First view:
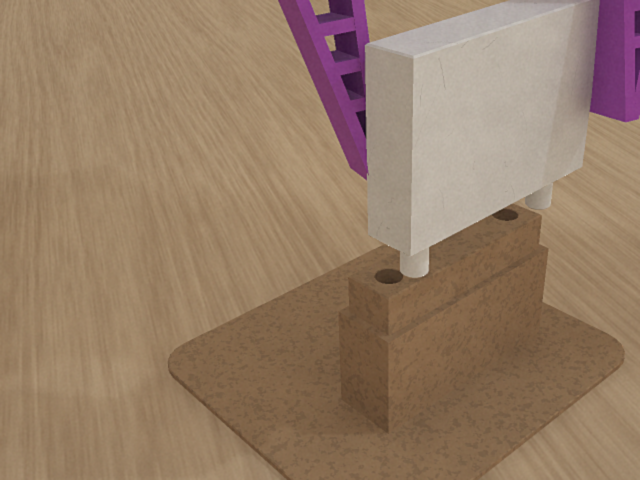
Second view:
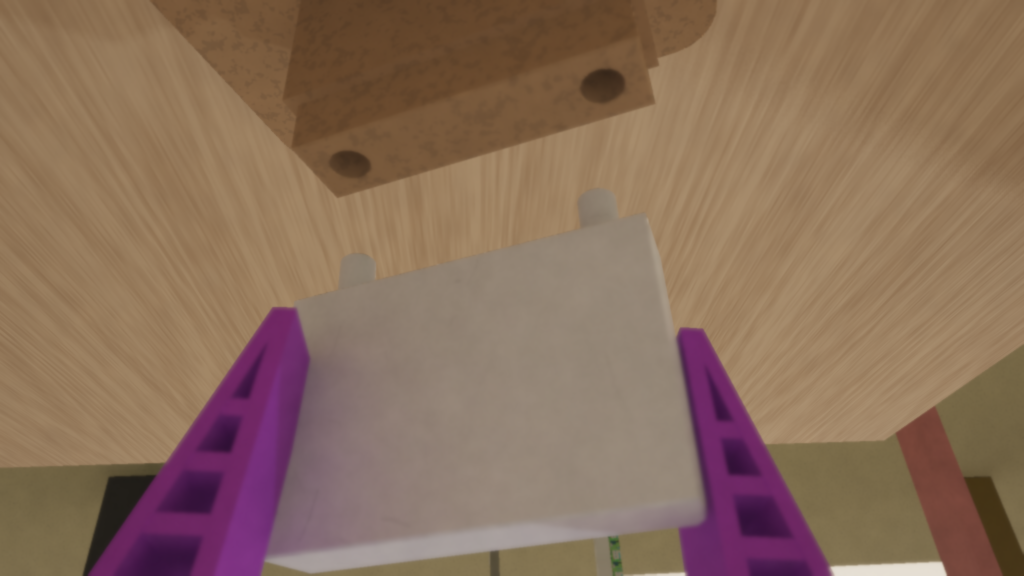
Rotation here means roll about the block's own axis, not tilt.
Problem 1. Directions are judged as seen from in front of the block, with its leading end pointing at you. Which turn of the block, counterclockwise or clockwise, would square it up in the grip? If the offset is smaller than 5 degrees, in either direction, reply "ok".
Counterclockwise
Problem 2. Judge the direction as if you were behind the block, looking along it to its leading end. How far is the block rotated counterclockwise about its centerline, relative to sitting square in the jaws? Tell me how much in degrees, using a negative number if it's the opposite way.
+23
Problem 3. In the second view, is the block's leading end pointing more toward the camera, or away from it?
Away
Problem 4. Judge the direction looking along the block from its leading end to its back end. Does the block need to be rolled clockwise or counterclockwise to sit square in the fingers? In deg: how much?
23 degrees counterclockwise
